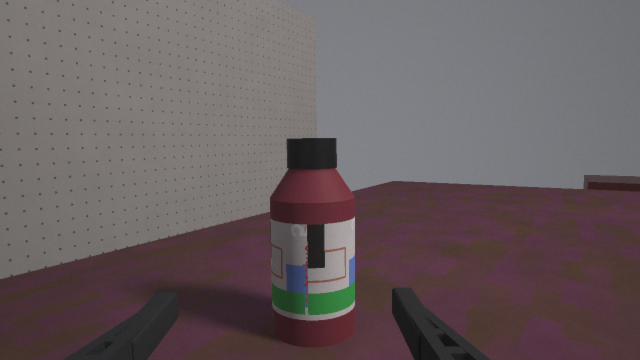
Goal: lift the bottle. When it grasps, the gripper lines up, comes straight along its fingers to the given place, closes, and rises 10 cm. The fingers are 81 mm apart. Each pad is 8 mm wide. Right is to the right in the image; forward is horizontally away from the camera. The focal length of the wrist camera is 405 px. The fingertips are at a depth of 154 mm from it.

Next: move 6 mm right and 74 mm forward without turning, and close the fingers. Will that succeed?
Yes.

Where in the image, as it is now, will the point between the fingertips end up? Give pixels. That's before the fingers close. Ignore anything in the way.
[306, 250]

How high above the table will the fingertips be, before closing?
47 mm
